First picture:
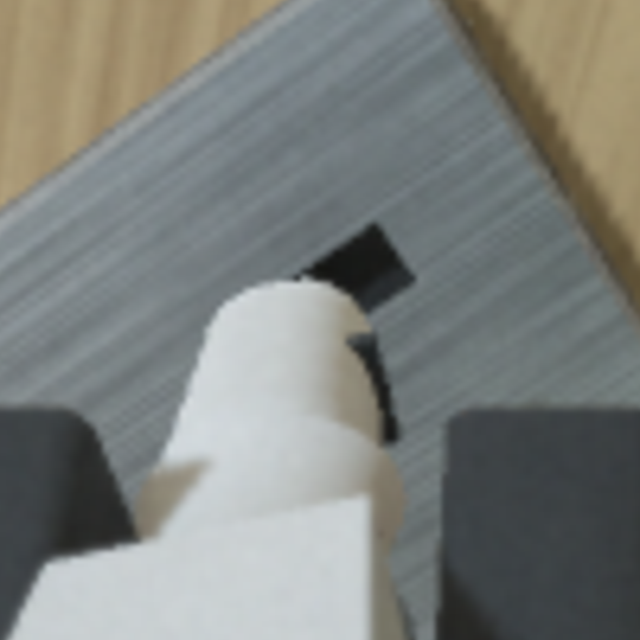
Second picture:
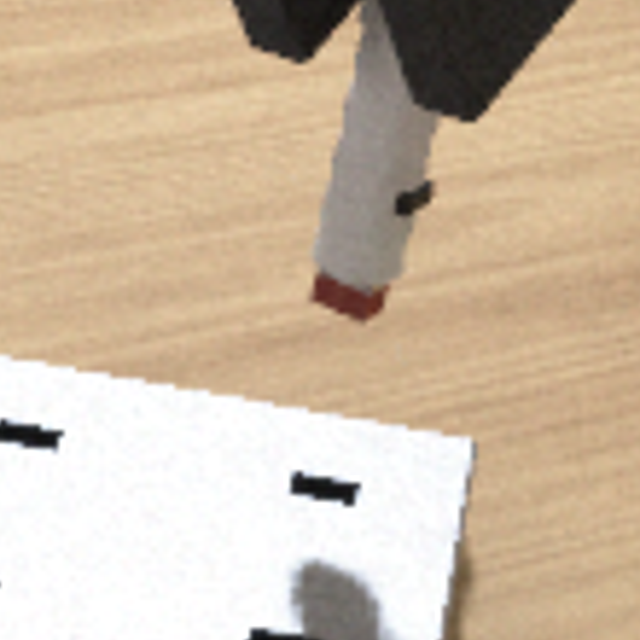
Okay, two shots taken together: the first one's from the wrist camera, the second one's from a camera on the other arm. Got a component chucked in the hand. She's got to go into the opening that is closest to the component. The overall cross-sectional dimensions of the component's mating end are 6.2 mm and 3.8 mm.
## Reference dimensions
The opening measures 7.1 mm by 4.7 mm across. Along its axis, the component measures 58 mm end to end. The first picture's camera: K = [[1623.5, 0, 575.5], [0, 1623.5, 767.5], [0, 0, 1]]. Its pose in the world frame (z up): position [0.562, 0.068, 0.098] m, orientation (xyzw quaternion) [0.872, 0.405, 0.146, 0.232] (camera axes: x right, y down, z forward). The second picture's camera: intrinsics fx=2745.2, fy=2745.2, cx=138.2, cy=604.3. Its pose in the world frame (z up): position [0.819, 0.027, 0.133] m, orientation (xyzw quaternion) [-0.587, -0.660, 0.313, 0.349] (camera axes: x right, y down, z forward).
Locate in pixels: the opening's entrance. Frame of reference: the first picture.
[353, 281]

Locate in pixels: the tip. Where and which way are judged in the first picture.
[297, 341]

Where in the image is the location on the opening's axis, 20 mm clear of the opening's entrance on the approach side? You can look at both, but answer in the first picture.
[336, 376]

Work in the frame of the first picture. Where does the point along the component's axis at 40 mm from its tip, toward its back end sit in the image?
[253, 618]

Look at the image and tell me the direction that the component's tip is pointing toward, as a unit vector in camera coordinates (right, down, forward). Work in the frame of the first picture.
[-0.11, -0.47, 0.88]

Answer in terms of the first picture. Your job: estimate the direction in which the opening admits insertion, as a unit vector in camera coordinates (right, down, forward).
[-0.07, -0.52, 0.85]

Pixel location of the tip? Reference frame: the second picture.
[346, 306]

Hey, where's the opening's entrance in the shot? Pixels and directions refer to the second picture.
[324, 488]

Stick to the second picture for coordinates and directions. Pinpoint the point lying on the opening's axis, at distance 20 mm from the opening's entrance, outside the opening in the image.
[350, 315]

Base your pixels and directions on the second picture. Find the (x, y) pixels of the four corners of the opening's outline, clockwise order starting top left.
[293, 471], [361, 483], [355, 506], [286, 494]

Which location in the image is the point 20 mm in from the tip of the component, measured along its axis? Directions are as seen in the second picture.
[390, 120]

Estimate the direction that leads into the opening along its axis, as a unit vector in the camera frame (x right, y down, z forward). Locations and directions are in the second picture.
[-0.09, 0.82, 0.56]

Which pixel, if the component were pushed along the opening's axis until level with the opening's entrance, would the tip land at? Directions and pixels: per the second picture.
[320, 474]

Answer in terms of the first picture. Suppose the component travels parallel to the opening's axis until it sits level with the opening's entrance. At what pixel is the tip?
[320, 252]

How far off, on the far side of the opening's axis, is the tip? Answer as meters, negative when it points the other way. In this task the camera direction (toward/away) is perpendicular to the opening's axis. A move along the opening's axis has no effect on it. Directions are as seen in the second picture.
+0.003

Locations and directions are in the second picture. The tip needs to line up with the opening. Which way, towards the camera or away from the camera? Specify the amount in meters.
Towards, 0.003 m

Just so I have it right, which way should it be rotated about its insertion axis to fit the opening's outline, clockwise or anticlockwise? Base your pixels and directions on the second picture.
Anticlockwise

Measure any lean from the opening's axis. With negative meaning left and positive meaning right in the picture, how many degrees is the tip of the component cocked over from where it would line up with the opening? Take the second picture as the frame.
-4.2°
